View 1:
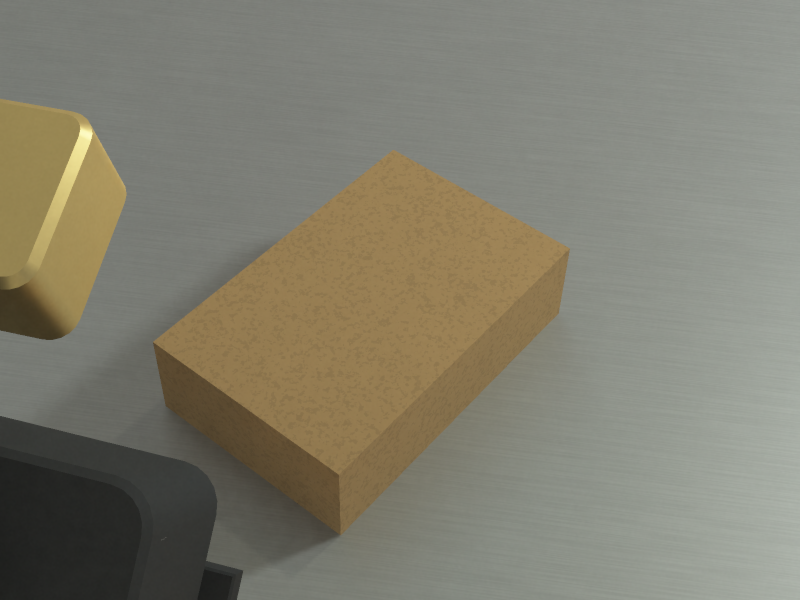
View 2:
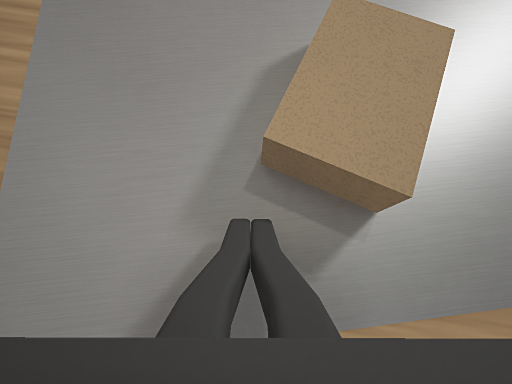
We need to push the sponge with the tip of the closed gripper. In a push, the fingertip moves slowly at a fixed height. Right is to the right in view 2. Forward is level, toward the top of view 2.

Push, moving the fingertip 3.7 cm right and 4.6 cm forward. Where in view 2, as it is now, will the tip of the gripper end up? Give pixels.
(320, 143)

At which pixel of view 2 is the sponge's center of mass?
(356, 97)

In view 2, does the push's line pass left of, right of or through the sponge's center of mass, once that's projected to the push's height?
Through it

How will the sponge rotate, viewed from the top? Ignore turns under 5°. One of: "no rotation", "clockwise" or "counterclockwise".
no rotation

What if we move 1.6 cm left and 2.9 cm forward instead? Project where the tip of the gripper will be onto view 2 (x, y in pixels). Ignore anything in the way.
(219, 173)

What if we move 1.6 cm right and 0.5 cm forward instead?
(284, 220)

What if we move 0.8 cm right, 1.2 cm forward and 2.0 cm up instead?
(270, 192)

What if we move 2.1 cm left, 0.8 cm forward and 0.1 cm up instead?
(206, 213)

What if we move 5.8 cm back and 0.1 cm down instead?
(249, 376)
